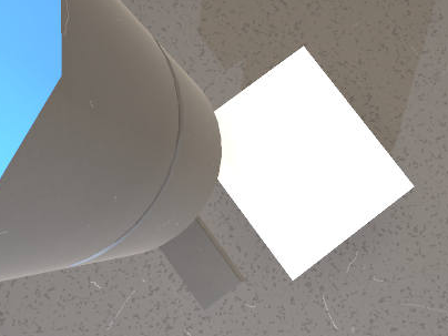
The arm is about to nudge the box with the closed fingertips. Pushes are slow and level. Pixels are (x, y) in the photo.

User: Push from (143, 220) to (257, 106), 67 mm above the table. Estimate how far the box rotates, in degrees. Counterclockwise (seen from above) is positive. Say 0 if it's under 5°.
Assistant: -38
